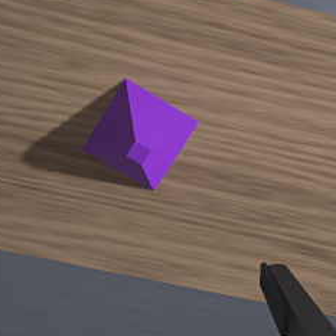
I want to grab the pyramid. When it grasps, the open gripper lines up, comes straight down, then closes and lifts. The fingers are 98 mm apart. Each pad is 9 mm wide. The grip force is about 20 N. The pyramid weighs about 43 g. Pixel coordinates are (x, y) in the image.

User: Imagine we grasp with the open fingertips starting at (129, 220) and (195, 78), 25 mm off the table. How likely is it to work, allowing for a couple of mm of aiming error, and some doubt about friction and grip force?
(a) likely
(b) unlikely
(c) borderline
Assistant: c
